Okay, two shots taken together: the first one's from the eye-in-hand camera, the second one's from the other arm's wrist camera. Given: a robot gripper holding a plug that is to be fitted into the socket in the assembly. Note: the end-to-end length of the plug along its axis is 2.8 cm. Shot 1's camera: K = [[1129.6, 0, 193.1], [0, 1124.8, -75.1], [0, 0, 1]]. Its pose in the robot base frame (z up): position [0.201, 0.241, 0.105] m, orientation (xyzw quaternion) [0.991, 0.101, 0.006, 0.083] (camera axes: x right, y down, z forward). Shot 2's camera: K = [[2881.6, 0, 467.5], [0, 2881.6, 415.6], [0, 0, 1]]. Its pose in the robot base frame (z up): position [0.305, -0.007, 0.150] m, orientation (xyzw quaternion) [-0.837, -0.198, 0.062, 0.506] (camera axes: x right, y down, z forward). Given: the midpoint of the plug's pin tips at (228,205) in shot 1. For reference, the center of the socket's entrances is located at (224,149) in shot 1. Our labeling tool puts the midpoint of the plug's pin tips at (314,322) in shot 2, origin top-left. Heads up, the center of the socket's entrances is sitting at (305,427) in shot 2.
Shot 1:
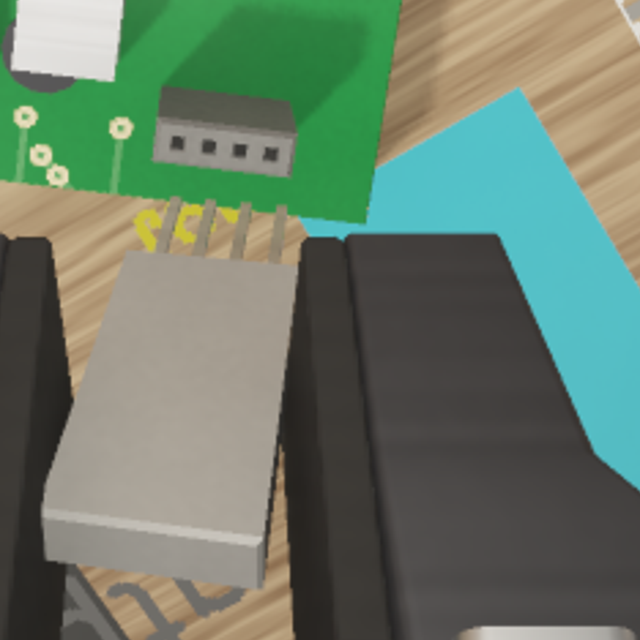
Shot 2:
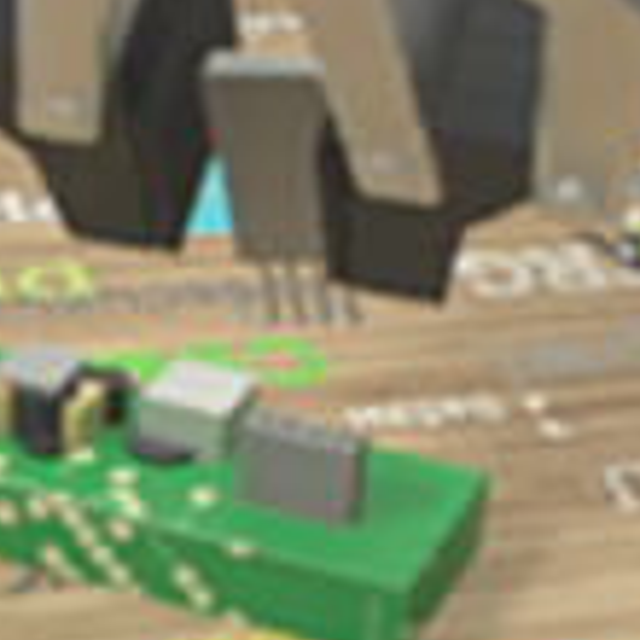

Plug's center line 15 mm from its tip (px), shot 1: (193,357)
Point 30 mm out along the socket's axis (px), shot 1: (237,345)
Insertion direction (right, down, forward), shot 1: [0.01, -0.17, 0.99]
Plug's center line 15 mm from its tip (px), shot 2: (290,189)
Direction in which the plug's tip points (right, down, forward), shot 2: [0.11, 0.77, 0.63]
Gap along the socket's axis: 1.1 cm
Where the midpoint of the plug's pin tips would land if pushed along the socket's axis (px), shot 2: (306,427)
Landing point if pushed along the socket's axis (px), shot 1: (225,149)
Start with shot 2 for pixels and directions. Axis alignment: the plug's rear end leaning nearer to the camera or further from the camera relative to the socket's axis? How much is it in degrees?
11° nearer
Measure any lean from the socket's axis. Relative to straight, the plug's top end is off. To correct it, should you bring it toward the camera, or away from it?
away
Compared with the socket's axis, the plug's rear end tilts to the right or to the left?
Left
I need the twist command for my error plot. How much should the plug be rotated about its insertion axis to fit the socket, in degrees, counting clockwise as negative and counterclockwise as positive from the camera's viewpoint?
-7°
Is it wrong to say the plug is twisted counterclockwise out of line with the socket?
No
